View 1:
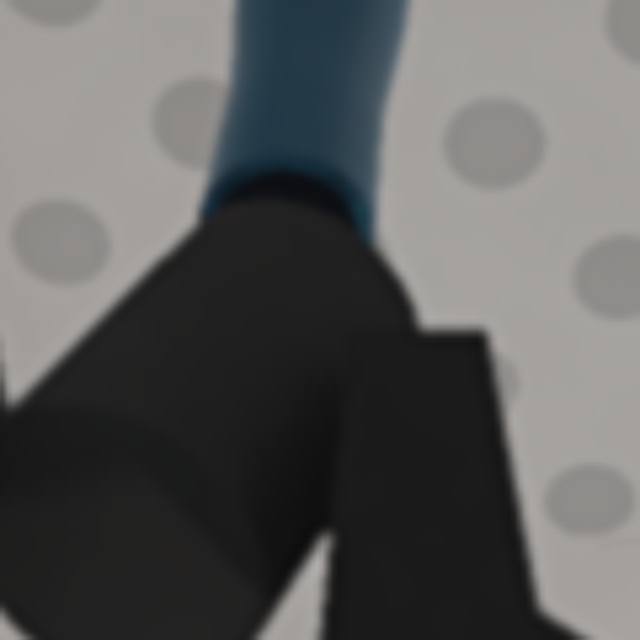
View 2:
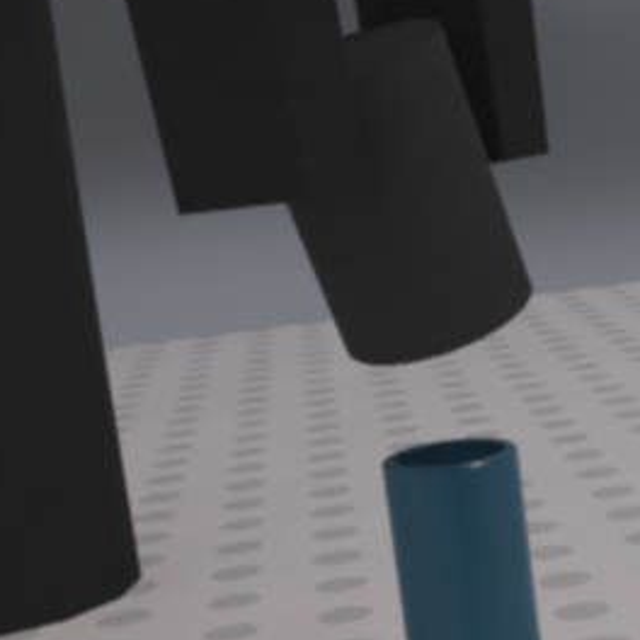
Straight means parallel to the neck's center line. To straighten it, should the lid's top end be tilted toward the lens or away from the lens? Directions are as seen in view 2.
Away from the lens, 13 degrees.
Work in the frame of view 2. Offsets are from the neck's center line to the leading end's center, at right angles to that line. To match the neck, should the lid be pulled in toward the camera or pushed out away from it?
Pulled in
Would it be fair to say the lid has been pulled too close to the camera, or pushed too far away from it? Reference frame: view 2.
pushed
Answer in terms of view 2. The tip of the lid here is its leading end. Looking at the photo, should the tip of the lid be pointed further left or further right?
It should be pointed further left.
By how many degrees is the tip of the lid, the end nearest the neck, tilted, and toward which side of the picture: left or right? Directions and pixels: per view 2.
13° to the right
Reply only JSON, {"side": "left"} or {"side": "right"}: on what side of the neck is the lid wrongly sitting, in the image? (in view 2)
{"side": "right"}
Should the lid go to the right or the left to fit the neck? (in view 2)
It should go to the left.
